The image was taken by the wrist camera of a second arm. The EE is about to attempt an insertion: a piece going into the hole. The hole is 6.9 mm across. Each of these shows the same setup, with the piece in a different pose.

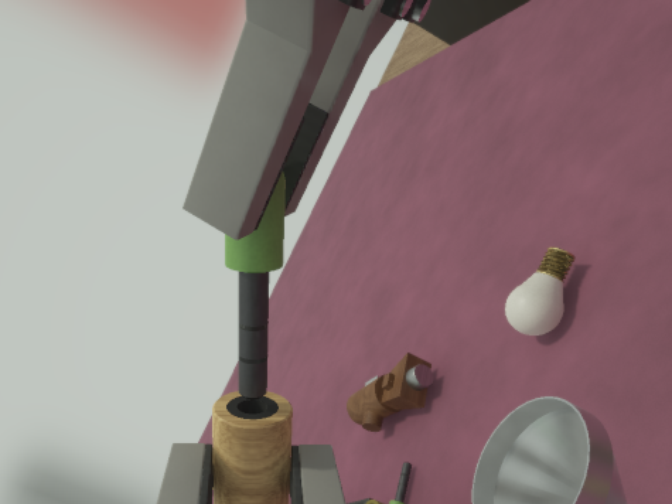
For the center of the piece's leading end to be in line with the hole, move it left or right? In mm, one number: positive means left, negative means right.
0
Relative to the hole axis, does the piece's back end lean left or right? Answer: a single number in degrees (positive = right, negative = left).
0
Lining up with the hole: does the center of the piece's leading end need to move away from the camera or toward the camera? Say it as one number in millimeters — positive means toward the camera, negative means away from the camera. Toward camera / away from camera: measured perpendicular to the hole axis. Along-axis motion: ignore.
0
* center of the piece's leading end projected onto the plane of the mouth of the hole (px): (252, 406)
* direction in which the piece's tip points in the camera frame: [-0.01, 0.93, 0.37]
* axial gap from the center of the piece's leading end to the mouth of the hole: 3 mm

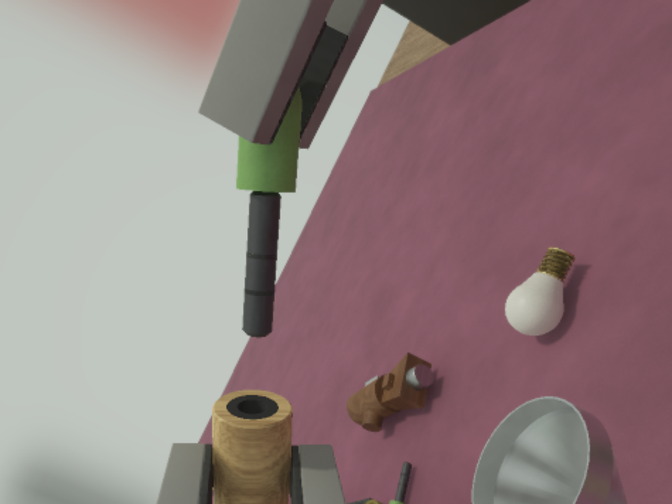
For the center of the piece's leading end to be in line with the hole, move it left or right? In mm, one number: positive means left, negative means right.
1
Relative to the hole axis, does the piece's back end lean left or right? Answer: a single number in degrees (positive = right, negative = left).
3
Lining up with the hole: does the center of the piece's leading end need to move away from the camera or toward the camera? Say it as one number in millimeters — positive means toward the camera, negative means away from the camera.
-1
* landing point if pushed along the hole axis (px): (255, 409)
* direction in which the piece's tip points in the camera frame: [-0.06, 0.96, 0.26]
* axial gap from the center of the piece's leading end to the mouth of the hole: 18 mm
